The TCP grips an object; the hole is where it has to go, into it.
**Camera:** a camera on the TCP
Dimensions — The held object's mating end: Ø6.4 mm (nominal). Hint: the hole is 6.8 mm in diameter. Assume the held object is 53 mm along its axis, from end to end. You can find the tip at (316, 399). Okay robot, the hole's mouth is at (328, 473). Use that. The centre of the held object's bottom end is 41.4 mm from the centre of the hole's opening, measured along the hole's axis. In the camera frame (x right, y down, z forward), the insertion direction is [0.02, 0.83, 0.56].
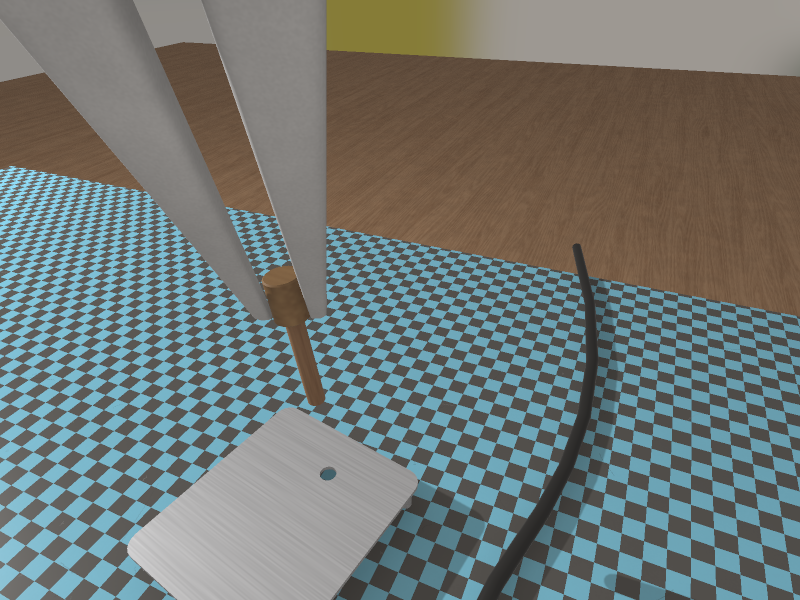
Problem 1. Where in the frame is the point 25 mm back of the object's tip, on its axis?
(301, 346)
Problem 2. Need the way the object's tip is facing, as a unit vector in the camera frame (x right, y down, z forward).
[0.12, 0.82, 0.56]
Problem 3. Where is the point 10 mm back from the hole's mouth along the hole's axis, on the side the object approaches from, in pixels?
(325, 457)
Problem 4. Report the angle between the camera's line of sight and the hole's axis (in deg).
39
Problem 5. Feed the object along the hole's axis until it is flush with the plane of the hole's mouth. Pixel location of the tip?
(328, 473)
